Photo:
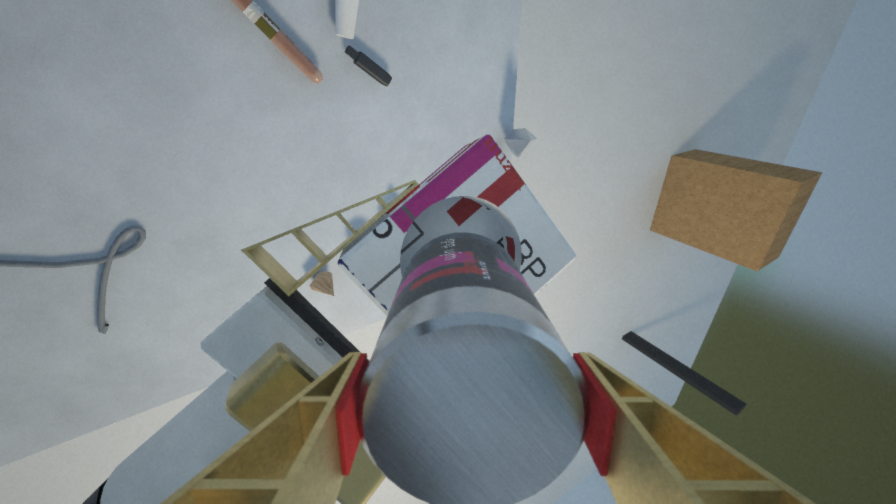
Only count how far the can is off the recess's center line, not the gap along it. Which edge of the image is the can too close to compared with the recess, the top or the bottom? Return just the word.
bottom
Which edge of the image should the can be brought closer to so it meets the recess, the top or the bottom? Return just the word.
top
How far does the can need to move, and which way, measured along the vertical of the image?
11 mm toward the top
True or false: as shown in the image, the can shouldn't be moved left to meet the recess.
True
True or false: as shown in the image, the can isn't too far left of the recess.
False
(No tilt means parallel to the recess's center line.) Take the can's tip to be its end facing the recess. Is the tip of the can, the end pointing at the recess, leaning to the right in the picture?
Yes
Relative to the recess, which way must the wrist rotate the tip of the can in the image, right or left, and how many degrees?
Left, 13 degrees
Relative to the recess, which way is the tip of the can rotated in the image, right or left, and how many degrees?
Right, 13 degrees
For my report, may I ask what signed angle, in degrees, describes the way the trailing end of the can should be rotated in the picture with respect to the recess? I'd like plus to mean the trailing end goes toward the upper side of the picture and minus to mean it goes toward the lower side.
+6°
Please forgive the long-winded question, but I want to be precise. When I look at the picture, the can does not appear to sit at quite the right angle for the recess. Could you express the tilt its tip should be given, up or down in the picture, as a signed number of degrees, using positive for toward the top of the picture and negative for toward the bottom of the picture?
-6°
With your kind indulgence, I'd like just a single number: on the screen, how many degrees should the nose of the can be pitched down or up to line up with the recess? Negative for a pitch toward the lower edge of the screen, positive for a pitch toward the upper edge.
-6°
